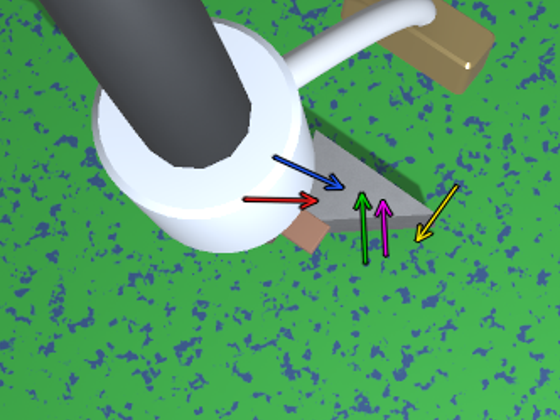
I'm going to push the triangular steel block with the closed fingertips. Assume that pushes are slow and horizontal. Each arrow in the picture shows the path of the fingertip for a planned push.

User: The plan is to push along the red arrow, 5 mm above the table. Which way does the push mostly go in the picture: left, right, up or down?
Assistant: right

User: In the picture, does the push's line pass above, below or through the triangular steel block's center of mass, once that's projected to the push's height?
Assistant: Through it

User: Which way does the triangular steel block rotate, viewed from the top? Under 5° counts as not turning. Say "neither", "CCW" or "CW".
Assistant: neither
